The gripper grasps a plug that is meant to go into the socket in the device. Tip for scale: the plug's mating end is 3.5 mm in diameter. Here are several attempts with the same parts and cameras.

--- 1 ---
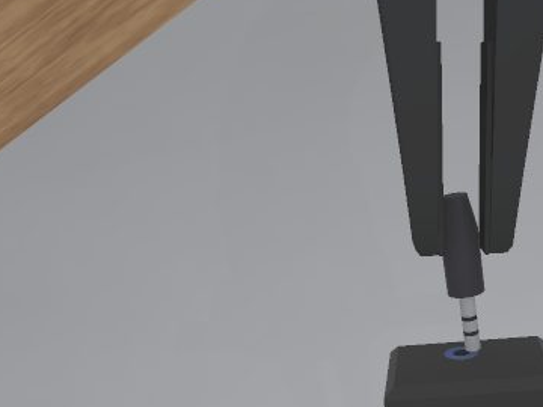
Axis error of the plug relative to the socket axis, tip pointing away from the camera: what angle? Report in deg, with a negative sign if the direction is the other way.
0.8

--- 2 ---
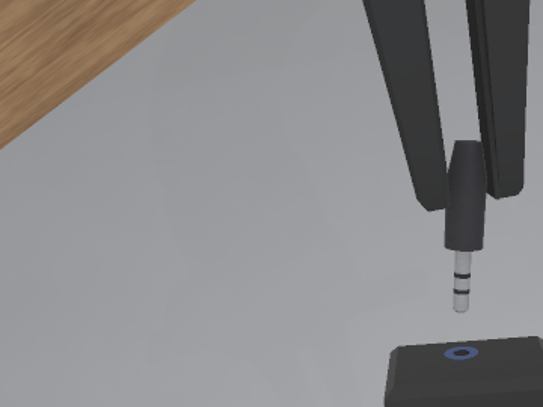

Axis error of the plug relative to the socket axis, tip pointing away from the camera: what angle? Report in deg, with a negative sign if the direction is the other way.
-0.9

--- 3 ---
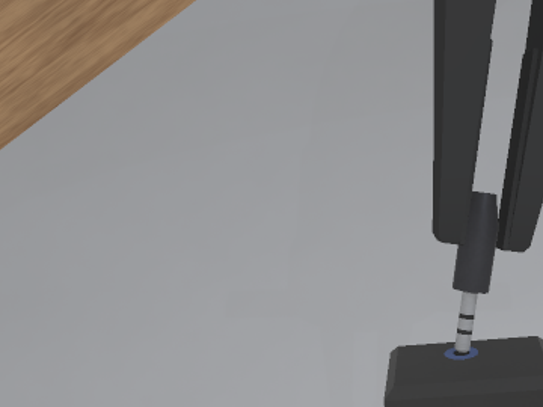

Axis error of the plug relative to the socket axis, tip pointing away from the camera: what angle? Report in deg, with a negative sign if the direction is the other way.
-9.4

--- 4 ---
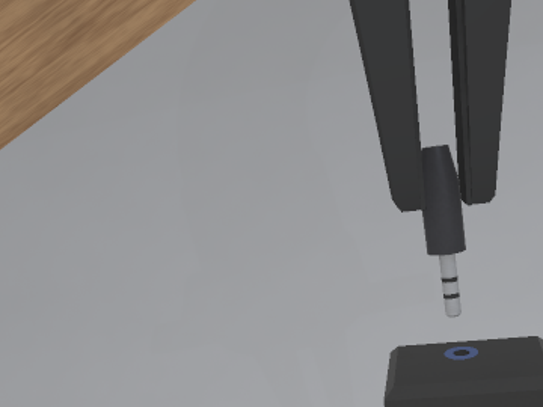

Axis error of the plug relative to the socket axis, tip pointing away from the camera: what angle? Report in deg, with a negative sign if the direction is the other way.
-4.0

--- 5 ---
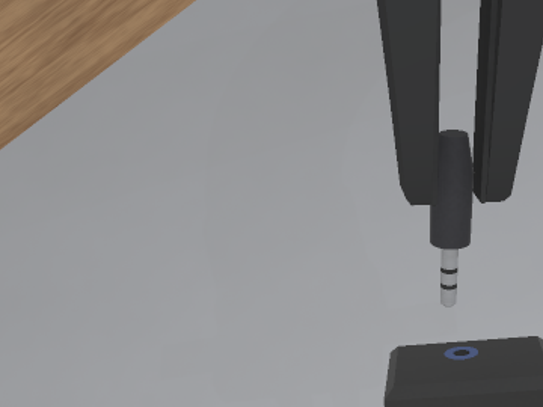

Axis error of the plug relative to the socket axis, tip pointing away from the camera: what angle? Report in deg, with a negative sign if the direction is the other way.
9.0

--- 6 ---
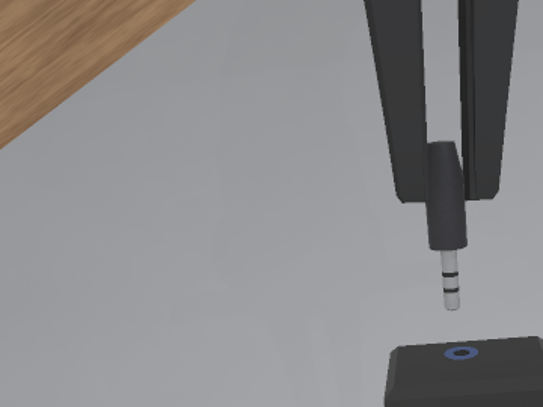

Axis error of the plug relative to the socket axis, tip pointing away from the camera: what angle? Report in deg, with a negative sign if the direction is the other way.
0.0

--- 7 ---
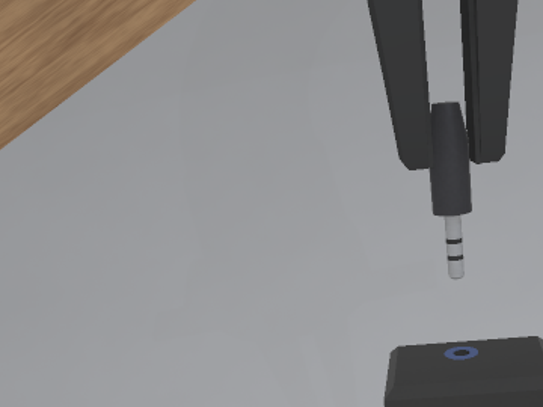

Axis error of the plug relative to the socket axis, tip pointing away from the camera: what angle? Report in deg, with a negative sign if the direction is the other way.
0.0
